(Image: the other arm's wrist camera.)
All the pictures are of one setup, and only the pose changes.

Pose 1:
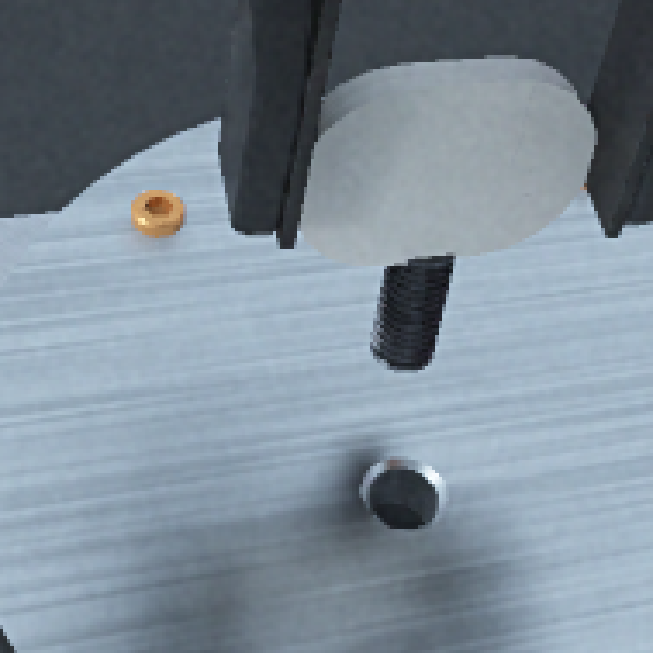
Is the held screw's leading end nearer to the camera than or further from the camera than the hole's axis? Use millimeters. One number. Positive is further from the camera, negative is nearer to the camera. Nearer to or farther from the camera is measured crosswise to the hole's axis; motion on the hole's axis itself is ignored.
8.5
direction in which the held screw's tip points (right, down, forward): [-0.16, 0.80, 0.58]

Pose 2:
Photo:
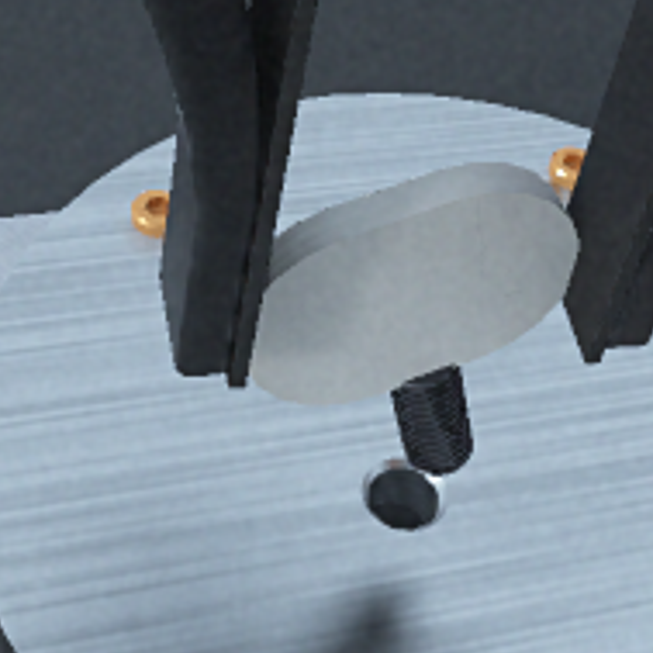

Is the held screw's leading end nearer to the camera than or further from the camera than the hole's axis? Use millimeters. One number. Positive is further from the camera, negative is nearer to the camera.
-3.6
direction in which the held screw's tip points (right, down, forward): [0.11, 0.69, 0.71]

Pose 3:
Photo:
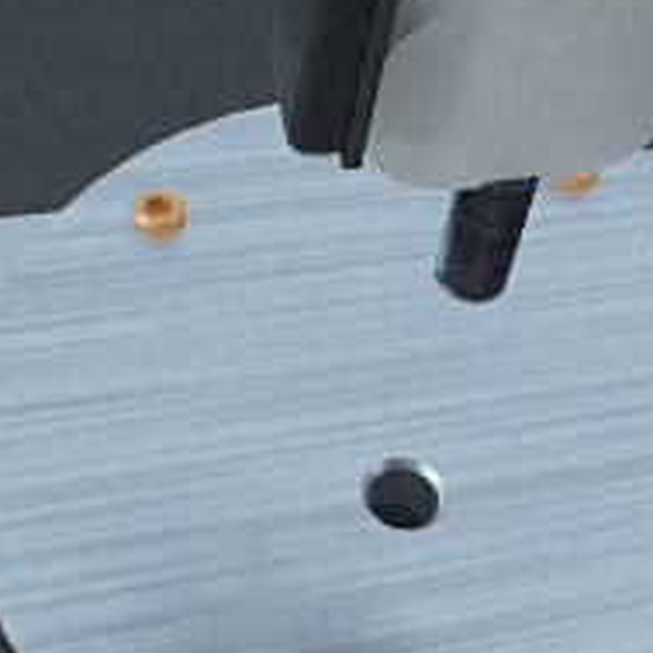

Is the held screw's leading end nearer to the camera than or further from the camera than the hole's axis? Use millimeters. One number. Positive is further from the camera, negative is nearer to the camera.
0.0
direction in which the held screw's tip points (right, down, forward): [-0.19, 0.72, 0.66]

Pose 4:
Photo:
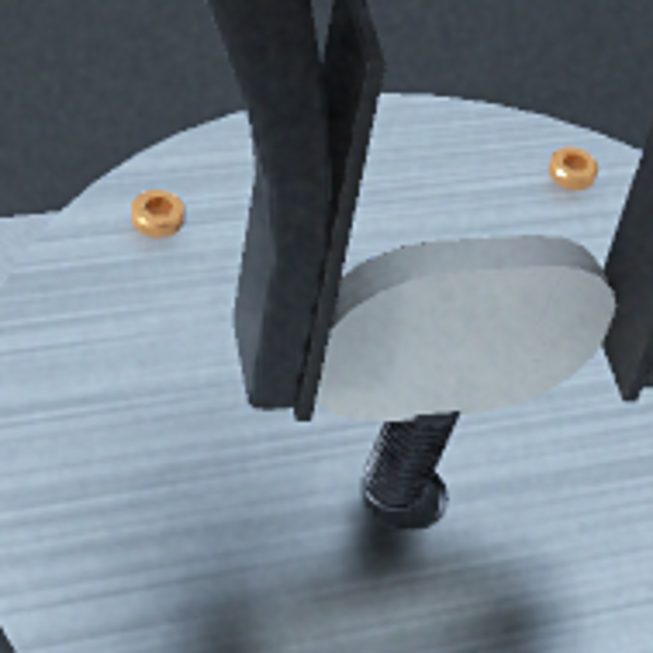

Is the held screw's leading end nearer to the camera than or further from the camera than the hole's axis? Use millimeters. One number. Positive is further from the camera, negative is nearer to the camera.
0.1
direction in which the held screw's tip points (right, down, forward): [-0.27, 0.72, 0.63]

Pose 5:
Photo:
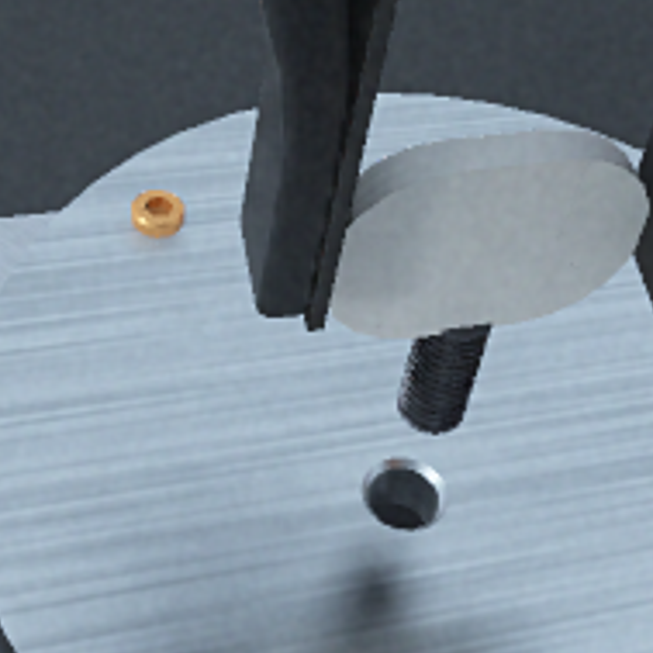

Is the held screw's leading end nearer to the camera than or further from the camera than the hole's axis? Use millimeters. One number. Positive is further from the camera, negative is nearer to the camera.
-0.1
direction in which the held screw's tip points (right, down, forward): [-0.19, 0.72, 0.66]

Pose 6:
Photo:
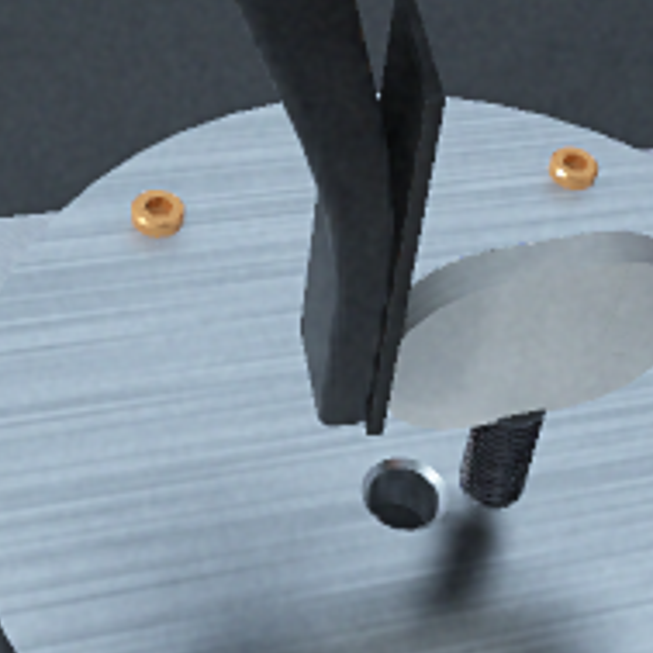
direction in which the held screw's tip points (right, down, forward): [-0.13, 0.70, 0.70]

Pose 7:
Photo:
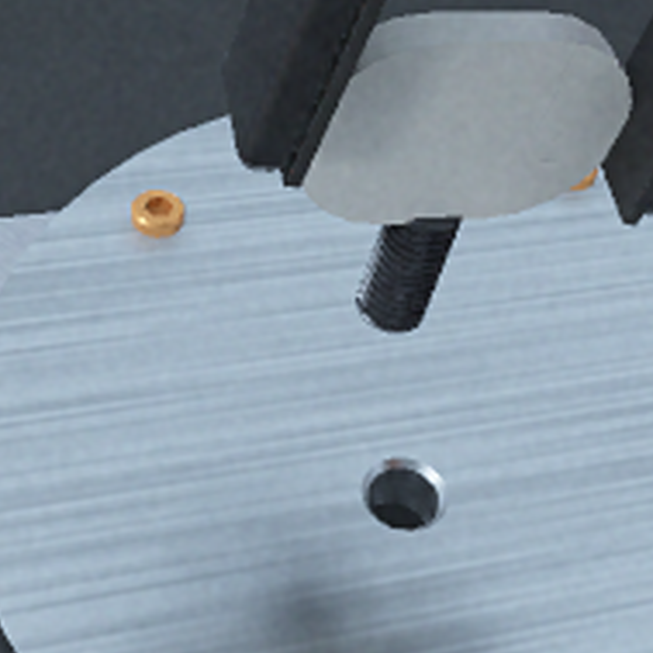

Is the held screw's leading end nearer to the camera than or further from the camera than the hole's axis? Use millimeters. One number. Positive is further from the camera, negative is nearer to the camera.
2.1
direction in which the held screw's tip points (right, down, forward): [-0.26, 0.72, 0.64]

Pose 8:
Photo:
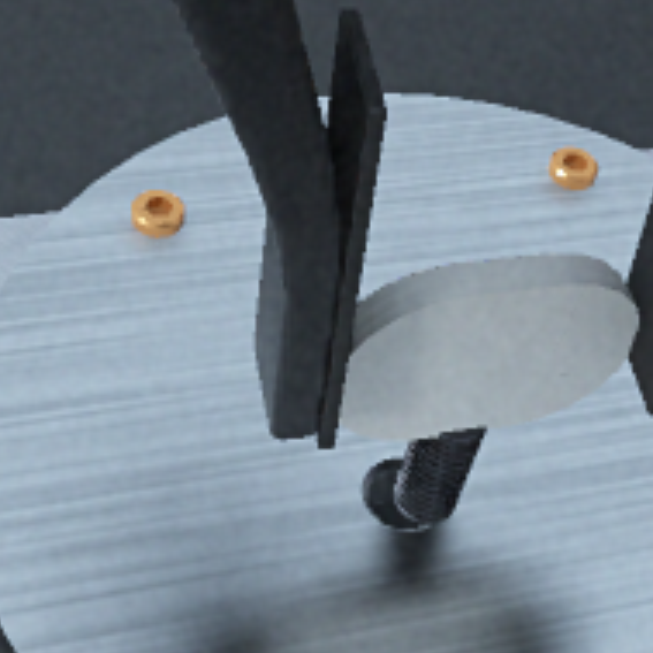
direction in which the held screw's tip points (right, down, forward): [-0.22, 0.71, 0.67]
